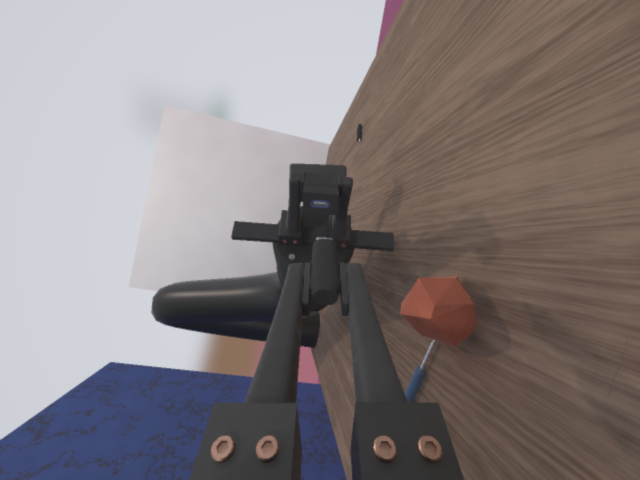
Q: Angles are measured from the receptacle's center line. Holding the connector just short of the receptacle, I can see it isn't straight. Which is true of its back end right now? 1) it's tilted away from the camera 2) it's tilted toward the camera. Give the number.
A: 2
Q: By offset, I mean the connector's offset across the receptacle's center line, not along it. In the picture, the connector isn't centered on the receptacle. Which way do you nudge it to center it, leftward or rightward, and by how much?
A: Leftward, 2.7 mm
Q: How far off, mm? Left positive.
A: -2.7 mm
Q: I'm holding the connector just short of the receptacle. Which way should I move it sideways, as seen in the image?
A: Left.
